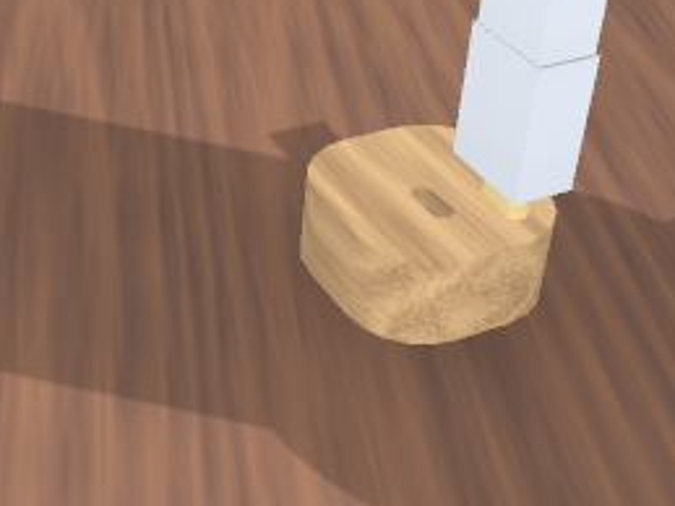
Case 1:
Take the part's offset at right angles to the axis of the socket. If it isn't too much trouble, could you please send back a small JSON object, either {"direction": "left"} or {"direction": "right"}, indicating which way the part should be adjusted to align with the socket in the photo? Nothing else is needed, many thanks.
{"direction": "left"}
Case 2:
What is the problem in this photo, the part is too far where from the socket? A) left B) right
B
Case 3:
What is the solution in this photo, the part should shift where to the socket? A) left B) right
A
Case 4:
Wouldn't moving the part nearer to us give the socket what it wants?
No
